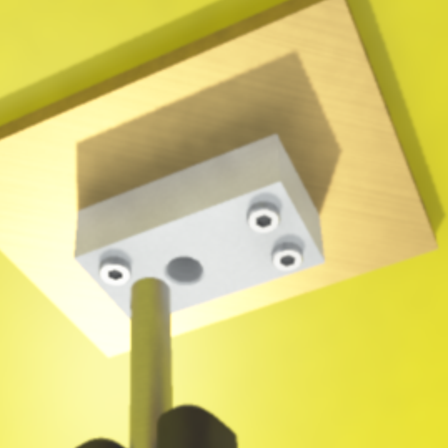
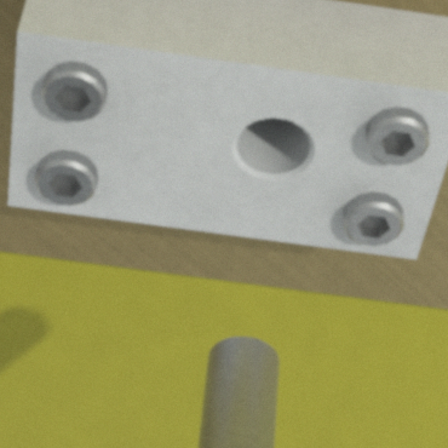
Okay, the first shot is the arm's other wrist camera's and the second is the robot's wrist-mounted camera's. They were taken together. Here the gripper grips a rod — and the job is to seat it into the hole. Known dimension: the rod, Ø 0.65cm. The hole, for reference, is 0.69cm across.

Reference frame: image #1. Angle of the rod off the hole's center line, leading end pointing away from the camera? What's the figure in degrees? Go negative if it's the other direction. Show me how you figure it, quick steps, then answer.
If it were straight, the rod would be seen about 48° from end-on
It's seen about 47° from end-on
Its tail end leans 48 - 47 = 1° toward the camera, so its leading end points away from the camera
Final answer: 1

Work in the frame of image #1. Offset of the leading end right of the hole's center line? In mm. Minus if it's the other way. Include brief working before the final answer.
Leading end at [150, 291], hole at [184, 271]
Gap along the axis ≈ 15.1 mm
Pushed straight in, it lands at [152, 225]
Its miss has a component of 33.0 px left
Scale that way ≈ 5.64 px/mm
Offset = 33.0 / 5.64 = 5.9 mm
Final answer: -5.9

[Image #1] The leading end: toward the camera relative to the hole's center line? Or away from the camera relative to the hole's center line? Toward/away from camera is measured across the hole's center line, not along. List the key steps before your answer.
Image #1: leading end at [150, 291], hole at [184, 271]
Image #2: leading end at [243, 360], hole at [273, 149]
Let g be the gap along the axis, d the offset away from image #1's camera, and s the offset to the right in image #1
s ≈ -5.9 mm
In image #1 it looks 3.3 mm out along the axis: 0.73 g + 0.69 d + 0.02 s = 3.3
In image #2 it looks 19.2 mm out along the axis: 0.65 g - 0.6 d - 0.46 s = 19.2
Solving: g = 15.1 mm, d = -11.1 mm
Final answer: Toward
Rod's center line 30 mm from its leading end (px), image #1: [151, 442]
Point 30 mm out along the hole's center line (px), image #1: [185, 403]
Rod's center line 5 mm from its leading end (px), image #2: [239, 404]
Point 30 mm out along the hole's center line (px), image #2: [265, 404]
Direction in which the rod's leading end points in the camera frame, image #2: [0.06, -0.63, 0.77]
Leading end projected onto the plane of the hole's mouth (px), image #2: [249, 243]
